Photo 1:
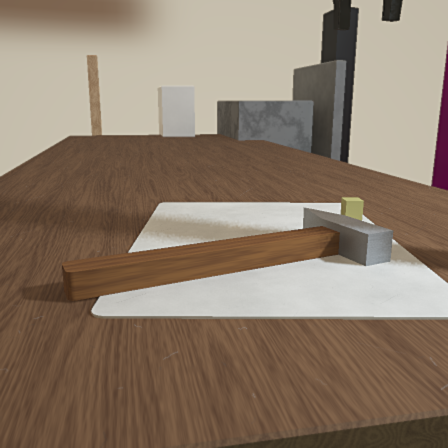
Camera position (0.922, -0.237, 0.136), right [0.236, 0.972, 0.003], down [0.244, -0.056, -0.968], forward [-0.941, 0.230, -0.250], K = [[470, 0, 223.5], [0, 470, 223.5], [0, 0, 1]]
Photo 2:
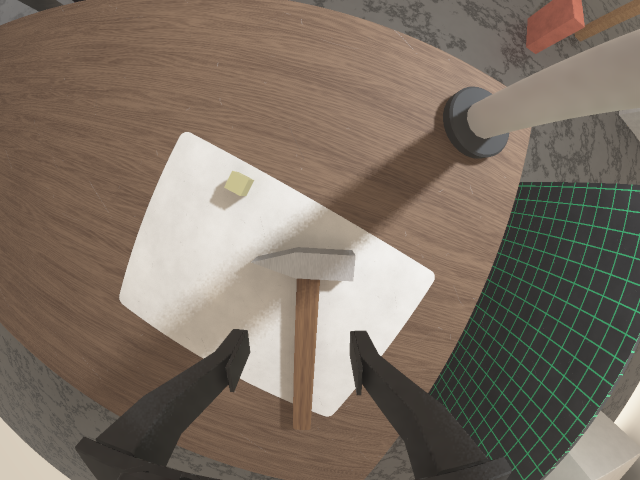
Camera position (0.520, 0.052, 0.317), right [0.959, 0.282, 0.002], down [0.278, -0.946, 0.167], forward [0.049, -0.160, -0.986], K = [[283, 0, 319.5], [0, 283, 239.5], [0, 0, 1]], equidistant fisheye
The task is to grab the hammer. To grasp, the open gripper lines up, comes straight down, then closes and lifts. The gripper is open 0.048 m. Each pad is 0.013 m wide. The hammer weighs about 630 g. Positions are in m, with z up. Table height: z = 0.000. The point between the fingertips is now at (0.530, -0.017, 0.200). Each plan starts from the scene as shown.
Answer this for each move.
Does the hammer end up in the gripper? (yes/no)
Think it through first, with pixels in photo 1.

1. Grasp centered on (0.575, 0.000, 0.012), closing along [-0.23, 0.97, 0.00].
Open fingertips: (371, 252) and (412, 245)
Their height above the table: 0.012 m
Way in: a finger hits the hammer at (368, 232).
Answer: no

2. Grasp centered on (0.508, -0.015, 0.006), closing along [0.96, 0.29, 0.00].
Open fingertips: (323, 230) and (357, 241)
Their height above the table: 0.006 m
Way in: a finger hits the hammer at (355, 220).
Answer: no
